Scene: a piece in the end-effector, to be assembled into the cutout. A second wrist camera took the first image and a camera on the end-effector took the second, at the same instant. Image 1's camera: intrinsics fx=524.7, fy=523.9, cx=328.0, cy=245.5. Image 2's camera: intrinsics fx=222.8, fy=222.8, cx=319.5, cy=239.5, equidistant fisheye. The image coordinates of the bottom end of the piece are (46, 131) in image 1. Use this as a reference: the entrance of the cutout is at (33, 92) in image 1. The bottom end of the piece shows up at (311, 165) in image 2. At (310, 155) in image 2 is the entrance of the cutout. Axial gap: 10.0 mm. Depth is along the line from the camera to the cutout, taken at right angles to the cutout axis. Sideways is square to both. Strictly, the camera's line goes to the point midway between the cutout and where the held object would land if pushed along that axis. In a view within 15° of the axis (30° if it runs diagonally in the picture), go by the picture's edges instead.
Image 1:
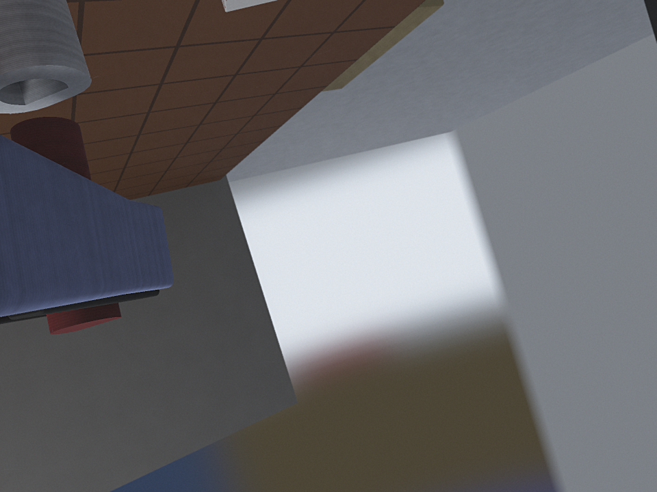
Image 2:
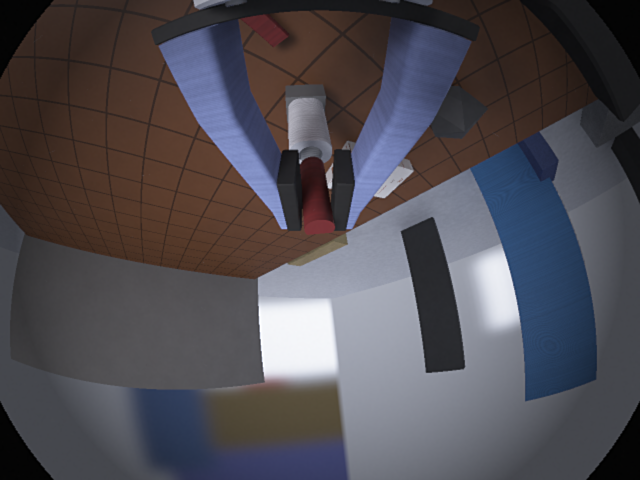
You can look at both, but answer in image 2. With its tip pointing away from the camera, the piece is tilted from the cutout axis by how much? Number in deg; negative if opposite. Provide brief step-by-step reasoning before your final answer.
Tip at (311, 165)
30 mm back along its center line: (316, 199)
If it were straight, that would be at (316, 204)
The difference has a component of 4.2 px closer to the camera
At about 0.93 px/mm, that's 4.2 / 0.93 = 4.5 mm
Its tail end leans asin(4.5 / 30) = 9° that way, so its tip points farther from the camera
Final answer: 9

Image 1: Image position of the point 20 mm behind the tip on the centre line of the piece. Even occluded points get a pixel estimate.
(62, 206)

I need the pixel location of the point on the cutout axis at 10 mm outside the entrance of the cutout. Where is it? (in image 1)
(45, 130)

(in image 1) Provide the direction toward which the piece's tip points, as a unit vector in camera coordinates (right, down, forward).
[-0.26, -0.96, 0.13]

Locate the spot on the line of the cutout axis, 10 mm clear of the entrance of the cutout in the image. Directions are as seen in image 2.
(311, 165)

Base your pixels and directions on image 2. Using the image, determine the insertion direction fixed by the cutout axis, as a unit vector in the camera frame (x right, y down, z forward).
[-0.10, -0.92, 0.38]

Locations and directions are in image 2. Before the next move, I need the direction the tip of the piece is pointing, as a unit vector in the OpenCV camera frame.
[-0.10, -0.85, 0.52]

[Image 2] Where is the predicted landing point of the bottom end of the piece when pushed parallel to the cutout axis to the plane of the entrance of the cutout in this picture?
(310, 155)

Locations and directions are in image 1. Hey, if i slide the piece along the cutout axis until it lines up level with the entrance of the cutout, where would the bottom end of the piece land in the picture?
(33, 92)

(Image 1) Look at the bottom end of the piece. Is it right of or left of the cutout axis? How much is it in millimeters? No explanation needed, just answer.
0.1 mm right
